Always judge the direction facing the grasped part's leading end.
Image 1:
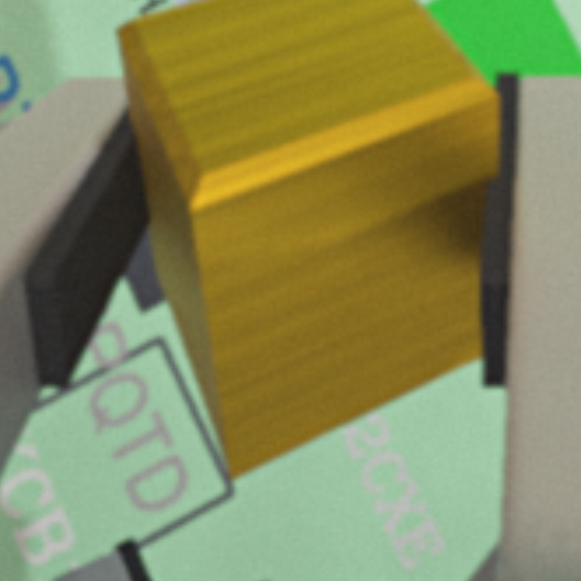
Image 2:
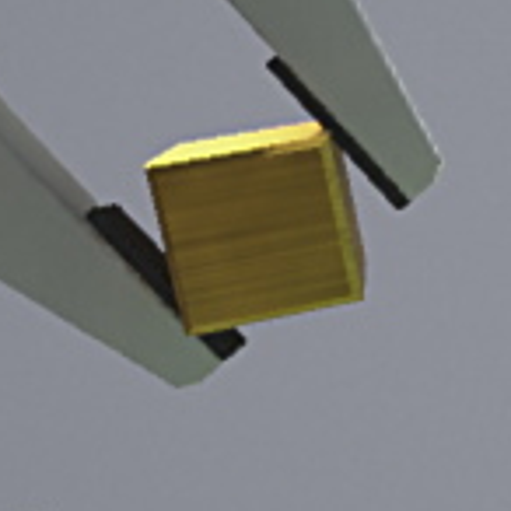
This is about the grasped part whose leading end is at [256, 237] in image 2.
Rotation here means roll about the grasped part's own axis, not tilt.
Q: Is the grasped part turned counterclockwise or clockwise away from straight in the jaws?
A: clockwise
